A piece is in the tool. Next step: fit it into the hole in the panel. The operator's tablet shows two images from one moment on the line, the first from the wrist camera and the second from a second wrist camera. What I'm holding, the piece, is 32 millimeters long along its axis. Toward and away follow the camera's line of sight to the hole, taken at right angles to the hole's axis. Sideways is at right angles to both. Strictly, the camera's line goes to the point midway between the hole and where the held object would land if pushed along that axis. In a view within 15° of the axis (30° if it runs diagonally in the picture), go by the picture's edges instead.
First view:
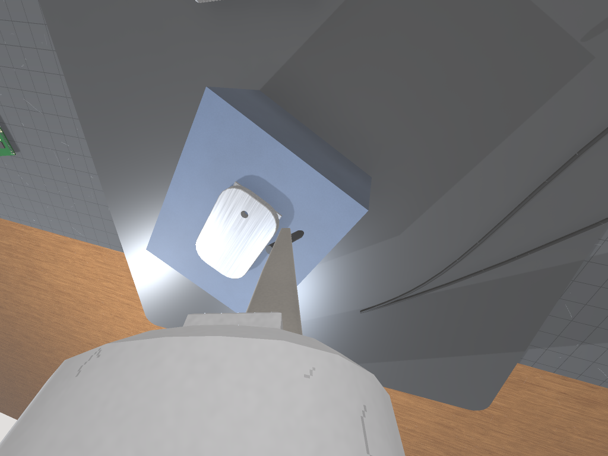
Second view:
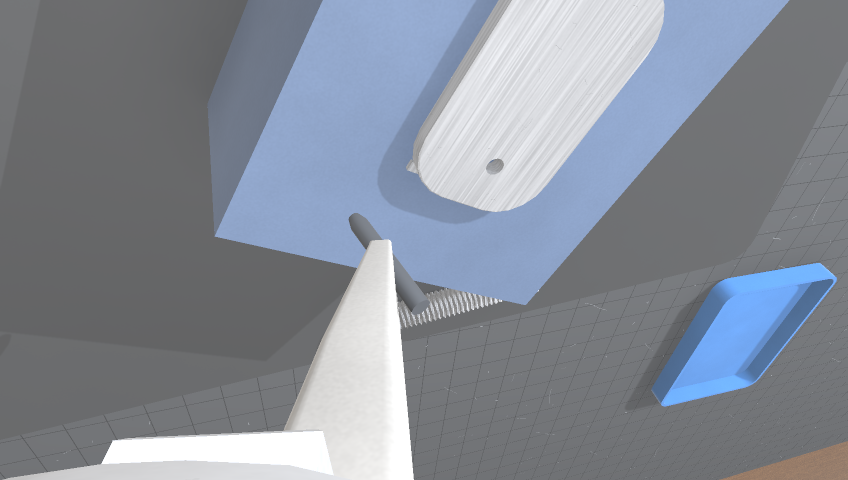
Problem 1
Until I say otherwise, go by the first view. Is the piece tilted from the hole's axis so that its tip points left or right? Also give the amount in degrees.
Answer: Right, 18 degrees

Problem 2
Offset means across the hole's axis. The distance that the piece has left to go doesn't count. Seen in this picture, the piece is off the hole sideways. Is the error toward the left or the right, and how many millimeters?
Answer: Toward the right, 35 mm

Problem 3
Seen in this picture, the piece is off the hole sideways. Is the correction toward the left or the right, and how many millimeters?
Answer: Toward the left, 35 mm

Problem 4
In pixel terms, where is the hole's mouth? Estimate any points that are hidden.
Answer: (244, 214)

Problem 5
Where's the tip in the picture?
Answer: (301, 232)

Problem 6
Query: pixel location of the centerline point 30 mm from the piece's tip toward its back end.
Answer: (271, 248)

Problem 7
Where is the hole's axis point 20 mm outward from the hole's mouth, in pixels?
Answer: (229, 227)

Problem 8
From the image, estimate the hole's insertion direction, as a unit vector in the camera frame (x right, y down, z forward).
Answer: [0.25, -0.44, 0.86]

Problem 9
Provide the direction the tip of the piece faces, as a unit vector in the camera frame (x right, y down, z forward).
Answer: [0.51, -0.25, 0.83]

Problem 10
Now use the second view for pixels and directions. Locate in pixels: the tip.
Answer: (353, 217)

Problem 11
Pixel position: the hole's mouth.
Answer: (495, 166)

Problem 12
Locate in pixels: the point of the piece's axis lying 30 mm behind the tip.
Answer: (416, 301)

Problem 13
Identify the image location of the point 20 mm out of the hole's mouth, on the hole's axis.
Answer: (523, 209)

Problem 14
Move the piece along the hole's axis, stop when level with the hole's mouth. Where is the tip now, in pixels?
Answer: (345, 191)

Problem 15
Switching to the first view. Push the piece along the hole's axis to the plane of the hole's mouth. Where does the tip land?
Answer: (306, 225)
